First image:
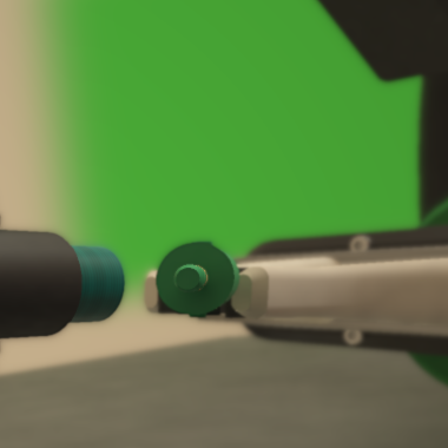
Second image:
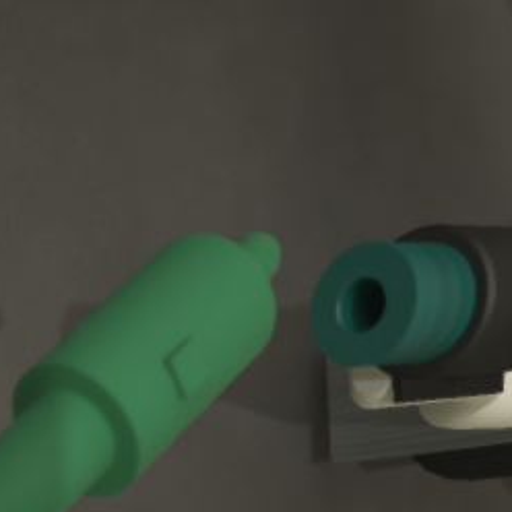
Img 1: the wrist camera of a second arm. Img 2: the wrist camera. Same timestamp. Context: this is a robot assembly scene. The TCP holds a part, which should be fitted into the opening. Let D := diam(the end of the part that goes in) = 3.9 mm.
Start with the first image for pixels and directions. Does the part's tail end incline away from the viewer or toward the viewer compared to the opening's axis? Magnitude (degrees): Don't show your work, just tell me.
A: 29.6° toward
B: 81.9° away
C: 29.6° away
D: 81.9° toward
C

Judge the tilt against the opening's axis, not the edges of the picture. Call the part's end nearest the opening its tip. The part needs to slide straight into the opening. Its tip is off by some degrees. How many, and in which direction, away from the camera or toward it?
29.6 degrees, toward the camera.

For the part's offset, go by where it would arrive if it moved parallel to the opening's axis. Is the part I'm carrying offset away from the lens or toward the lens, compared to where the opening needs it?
It's offset toward the lens.

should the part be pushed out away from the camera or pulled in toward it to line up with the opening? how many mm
pushed out away from the camera, 4.1 mm

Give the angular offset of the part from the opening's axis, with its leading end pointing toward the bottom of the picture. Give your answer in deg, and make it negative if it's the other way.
0.3
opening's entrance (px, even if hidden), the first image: (95, 284)
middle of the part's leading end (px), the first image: (187, 278)
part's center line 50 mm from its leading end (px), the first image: (215, 278)
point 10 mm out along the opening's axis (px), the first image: (145, 284)
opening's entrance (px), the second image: (361, 305)
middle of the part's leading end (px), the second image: (262, 251)
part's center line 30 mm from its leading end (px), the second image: (33, 471)
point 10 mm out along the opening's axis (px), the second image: (286, 307)
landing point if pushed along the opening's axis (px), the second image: (367, 252)
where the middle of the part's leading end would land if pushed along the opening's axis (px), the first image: (119, 278)
